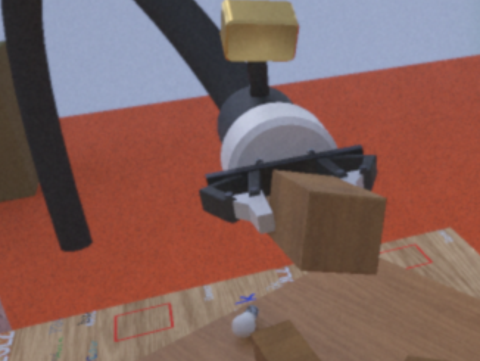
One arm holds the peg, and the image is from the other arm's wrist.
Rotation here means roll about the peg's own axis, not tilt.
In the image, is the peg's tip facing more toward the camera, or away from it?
toward
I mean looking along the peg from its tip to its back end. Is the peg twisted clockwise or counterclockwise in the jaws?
clockwise
